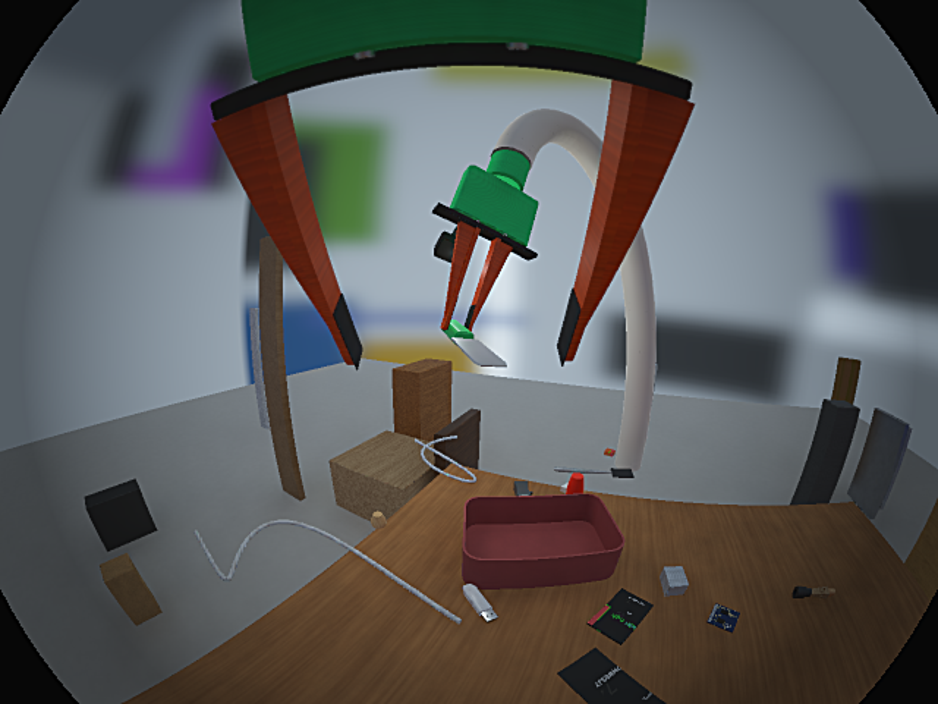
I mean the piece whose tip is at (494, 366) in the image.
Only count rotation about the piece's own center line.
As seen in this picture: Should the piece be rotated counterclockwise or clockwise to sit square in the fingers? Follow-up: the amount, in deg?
Clockwise, 15°
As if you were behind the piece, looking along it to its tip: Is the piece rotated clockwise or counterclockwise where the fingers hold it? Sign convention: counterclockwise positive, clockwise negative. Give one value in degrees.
-15
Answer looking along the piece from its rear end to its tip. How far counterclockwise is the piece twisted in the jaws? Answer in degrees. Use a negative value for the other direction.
-15
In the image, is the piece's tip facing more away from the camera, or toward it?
Toward
